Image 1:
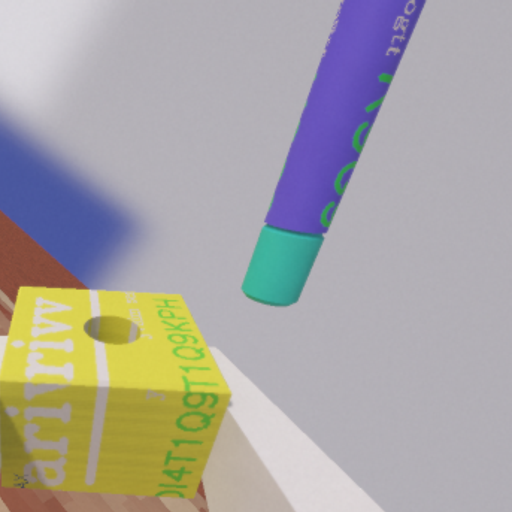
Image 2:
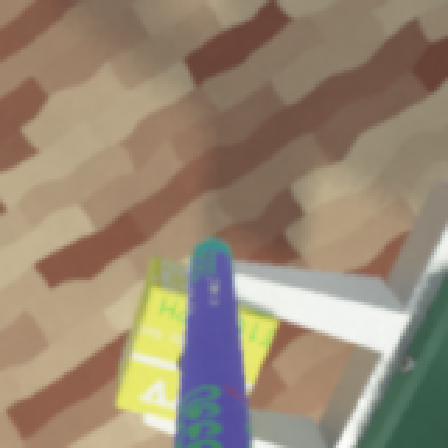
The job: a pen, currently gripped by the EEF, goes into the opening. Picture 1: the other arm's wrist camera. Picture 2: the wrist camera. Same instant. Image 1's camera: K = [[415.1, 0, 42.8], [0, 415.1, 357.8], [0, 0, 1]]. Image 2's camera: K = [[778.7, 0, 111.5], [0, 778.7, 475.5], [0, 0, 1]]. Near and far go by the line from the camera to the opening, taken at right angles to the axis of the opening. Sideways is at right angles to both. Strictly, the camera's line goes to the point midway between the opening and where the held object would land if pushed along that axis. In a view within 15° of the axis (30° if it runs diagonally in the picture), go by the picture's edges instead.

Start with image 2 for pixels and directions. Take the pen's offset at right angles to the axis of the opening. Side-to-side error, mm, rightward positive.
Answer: 7.5 mm
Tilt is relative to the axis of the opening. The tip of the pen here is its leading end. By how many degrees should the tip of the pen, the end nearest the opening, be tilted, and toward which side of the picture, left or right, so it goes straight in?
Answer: 3° to the left
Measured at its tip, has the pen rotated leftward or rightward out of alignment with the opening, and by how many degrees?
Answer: Rightward, 3°
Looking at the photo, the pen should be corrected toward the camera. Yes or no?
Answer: No
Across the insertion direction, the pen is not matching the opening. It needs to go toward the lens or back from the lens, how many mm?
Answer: Back from the lens, 29.1 mm.
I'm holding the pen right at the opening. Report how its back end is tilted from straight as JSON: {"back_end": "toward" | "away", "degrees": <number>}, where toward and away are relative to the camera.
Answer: {"back_end": "toward", "degrees": 5}
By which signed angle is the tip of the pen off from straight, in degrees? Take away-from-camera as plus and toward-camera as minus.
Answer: +5°
